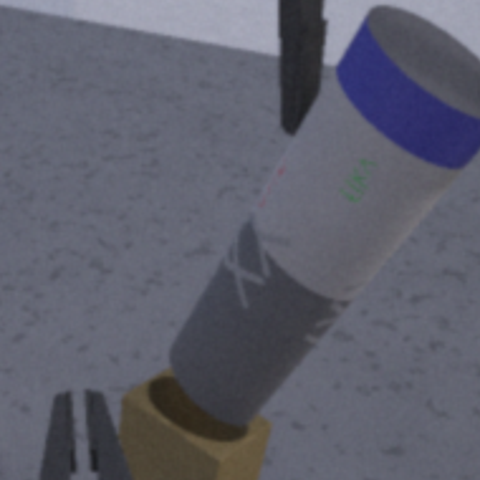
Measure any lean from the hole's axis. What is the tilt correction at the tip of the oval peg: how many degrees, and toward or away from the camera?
17° toward the camera
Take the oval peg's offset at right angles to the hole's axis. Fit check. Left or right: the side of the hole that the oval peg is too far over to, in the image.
Right
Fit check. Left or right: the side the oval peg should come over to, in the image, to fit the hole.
Left
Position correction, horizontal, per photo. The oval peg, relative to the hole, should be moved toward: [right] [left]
Left
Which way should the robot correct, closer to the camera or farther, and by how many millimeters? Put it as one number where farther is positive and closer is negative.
-5.3 mm
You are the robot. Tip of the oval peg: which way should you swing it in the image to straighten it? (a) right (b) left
a
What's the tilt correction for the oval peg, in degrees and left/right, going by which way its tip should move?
15° right
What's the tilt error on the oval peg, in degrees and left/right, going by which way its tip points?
15° left
